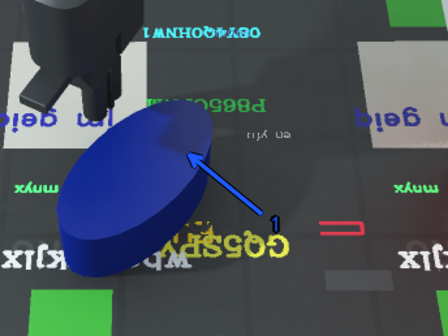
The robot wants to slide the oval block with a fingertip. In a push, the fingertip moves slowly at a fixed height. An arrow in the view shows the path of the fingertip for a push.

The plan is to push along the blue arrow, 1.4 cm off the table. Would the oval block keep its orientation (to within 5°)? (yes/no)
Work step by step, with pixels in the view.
The push goes from (260, 213) to (190, 155).
In the view, it goes mostly left.
The center of mass is at (137, 187).
The push's line passes above the center of mass.
Pushing left, above the center of mass, turns it counterclockwise.
Answer: no
